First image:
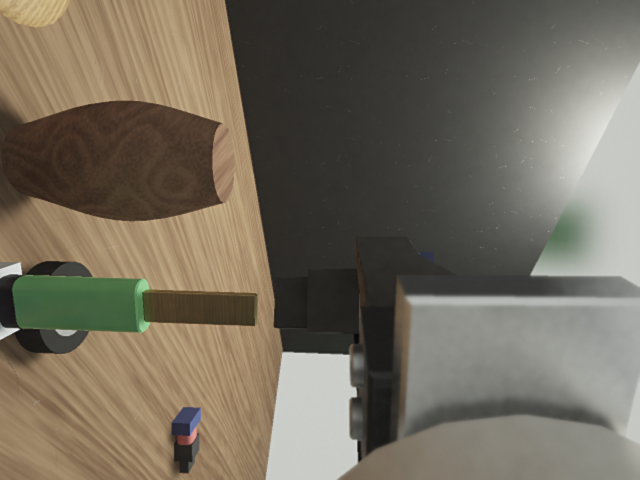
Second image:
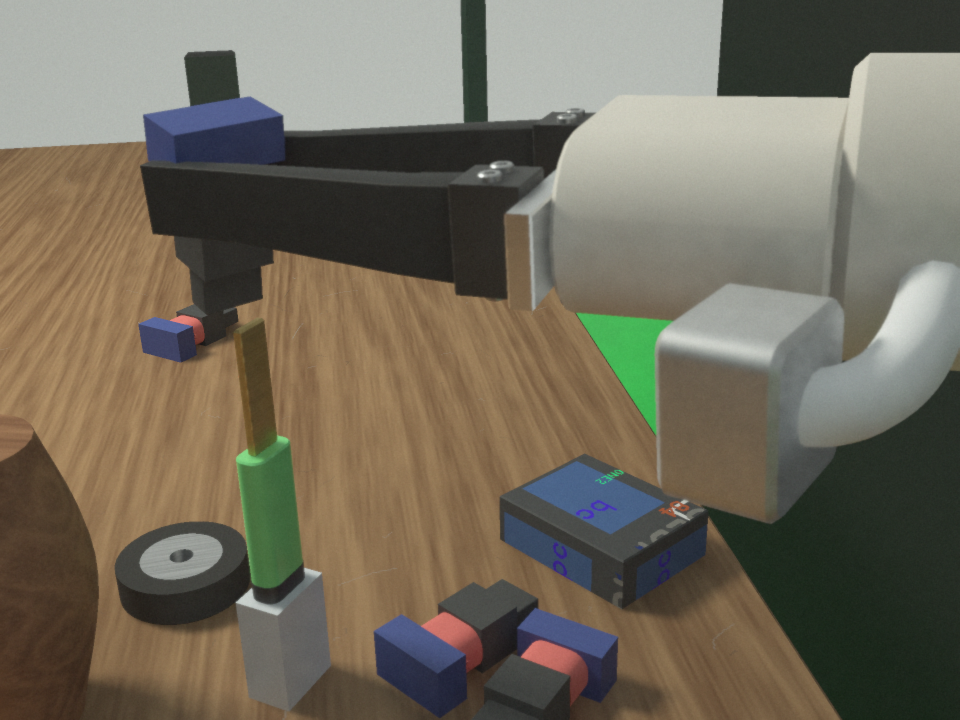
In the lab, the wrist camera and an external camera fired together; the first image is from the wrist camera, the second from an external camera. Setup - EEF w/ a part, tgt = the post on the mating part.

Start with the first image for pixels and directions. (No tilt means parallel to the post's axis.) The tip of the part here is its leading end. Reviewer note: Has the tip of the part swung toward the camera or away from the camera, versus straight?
The tip has swung 9° away from the camera.
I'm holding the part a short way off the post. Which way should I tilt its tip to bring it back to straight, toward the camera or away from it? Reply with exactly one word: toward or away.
toward
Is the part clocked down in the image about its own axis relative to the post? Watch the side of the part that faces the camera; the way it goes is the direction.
no
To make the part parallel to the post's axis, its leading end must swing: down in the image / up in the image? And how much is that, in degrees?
up, 2°
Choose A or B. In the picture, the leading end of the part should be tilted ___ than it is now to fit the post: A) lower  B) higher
B
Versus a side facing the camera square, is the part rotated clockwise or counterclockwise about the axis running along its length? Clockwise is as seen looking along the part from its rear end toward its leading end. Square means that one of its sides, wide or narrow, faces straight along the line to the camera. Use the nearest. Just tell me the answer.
clockwise
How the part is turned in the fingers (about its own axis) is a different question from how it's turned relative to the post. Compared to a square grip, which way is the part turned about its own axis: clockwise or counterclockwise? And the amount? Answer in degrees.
clockwise, 31°
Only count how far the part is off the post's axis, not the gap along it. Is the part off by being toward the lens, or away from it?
Away from the lens, 6 mm.
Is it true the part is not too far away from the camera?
No
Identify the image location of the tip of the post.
[257, 309]
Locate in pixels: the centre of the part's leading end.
[278, 303]
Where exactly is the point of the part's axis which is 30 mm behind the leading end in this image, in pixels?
[356, 302]
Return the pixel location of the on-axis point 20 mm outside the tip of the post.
[311, 311]
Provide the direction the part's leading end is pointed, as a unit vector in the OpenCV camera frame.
[-0.98, 0.04, 0.20]
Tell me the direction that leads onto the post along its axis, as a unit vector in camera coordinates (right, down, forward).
[-1.00, -0.03, 0.06]
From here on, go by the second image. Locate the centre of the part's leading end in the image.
[227, 300]
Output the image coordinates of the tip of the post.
[248, 323]
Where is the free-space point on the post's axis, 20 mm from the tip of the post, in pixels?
[241, 260]
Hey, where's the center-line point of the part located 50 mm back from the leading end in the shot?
[215, 141]
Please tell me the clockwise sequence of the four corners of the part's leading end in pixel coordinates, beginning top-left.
[191, 302], [248, 286], [263, 299], [206, 315]
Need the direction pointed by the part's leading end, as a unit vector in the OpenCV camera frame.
[-0.06, 0.85, 0.52]
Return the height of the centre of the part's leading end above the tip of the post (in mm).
7 mm
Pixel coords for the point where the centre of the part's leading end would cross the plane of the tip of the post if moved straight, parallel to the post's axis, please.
[230, 321]
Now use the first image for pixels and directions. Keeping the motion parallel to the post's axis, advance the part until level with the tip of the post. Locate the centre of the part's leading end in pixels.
[260, 302]
